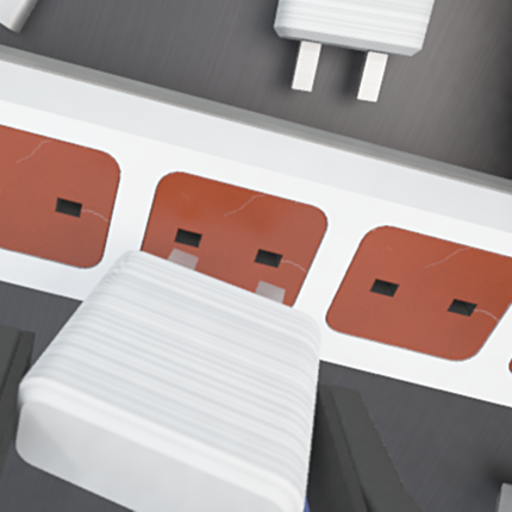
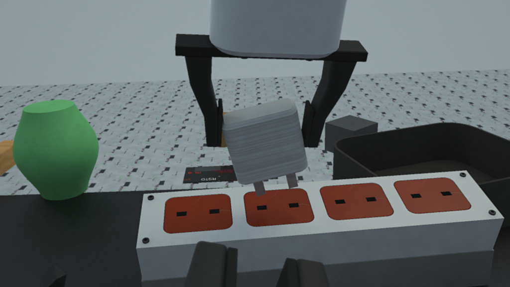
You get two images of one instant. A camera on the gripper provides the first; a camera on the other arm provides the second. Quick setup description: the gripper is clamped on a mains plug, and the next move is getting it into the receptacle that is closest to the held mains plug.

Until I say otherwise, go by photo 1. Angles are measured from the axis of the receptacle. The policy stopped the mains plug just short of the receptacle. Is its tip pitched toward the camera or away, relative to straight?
Its tip is pitched away from the camera.
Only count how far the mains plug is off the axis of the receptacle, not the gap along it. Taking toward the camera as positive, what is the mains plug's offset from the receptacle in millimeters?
0.9 mm
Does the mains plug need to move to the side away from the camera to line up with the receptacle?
Yes
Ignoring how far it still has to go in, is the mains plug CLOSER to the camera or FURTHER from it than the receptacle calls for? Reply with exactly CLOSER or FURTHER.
CLOSER
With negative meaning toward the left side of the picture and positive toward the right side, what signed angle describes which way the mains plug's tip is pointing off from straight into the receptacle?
+12°
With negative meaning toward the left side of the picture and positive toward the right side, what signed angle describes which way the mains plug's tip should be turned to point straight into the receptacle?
-12°
